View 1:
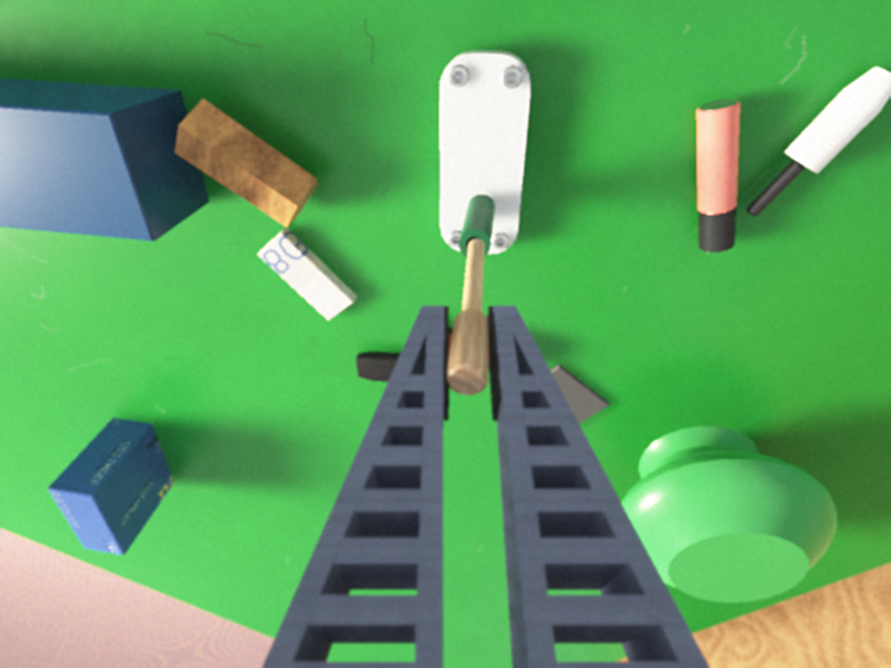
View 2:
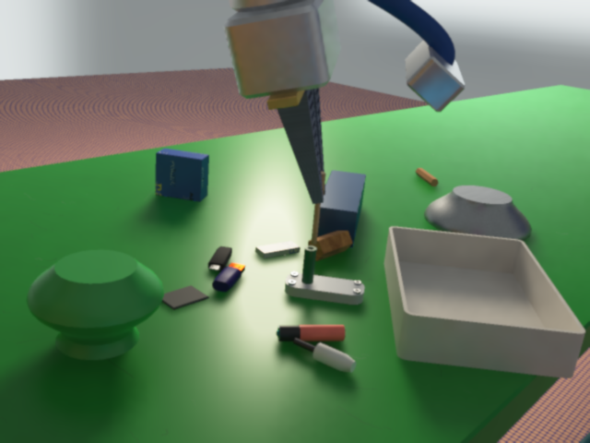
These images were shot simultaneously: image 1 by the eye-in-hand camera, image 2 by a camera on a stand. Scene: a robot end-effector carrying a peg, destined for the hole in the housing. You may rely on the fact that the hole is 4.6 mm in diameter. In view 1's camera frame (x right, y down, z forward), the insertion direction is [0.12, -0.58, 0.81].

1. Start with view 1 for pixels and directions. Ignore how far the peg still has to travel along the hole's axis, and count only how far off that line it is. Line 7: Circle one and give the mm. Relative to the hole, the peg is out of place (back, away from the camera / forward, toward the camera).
Forward, toward the camera, 2.0 mm
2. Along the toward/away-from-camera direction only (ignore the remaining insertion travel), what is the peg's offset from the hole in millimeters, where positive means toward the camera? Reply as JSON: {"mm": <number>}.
{"mm": 2.0}
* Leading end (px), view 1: [476, 246]
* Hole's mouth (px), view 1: [474, 244]
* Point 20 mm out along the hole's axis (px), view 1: [468, 279]
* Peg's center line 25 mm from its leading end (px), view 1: [473, 294]
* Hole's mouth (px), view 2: [310, 248]
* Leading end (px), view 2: [313, 242]
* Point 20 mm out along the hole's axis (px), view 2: [313, 223]
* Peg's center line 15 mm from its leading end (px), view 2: [315, 224]
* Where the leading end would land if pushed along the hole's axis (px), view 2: [313, 248]
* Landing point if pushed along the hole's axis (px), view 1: [478, 238]
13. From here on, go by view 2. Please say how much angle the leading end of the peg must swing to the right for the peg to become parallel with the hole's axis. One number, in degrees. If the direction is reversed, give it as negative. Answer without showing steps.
0
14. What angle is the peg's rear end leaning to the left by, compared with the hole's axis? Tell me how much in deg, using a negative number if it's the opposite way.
0
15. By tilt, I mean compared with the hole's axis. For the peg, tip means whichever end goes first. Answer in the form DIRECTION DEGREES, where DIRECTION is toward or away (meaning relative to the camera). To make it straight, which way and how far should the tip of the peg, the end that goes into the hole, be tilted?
toward 2
